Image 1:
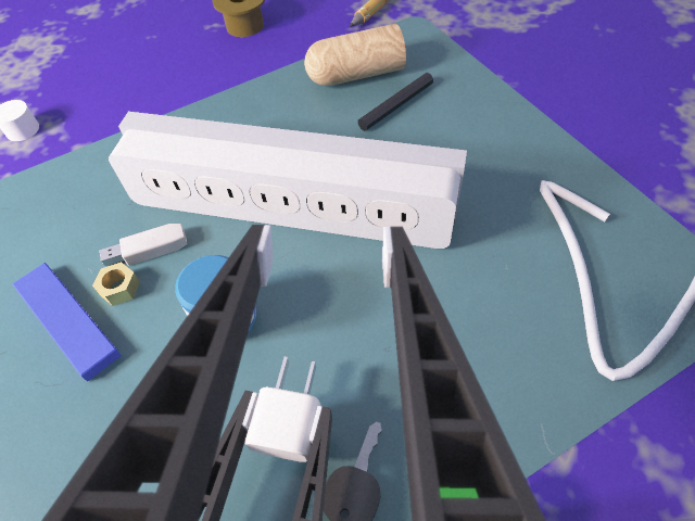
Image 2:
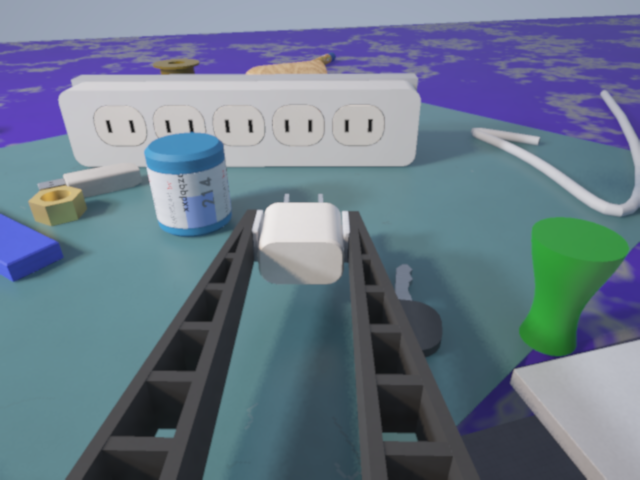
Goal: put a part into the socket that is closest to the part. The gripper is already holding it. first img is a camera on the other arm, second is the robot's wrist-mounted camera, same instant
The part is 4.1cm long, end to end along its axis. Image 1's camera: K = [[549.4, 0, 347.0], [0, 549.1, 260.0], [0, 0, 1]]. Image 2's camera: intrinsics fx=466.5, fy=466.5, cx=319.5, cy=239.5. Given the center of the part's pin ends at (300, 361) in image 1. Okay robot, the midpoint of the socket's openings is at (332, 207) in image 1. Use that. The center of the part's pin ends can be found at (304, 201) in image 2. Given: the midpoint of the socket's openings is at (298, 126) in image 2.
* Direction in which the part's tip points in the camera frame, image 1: [0.20, -0.83, 0.52]
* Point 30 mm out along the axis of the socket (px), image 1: (318, 251)

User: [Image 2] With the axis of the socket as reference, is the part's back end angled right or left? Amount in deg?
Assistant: 2° right

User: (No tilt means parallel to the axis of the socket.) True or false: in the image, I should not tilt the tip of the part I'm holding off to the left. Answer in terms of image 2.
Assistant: True
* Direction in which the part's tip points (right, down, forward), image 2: [-0.01, -0.54, 0.84]
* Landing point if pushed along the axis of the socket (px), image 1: (344, 211)

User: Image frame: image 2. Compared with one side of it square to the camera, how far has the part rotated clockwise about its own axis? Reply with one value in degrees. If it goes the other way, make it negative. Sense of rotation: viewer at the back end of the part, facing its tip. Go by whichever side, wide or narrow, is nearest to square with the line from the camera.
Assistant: -3
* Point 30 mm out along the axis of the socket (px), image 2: (295, 144)
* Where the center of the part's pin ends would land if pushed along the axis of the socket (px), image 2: (311, 129)

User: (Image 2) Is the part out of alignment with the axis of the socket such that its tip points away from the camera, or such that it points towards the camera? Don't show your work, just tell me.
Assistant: Towards
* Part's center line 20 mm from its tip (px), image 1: (289, 403)

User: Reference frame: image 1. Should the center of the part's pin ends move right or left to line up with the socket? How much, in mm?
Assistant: 7.2 mm left

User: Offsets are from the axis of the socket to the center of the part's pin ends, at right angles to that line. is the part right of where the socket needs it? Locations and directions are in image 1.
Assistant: yes
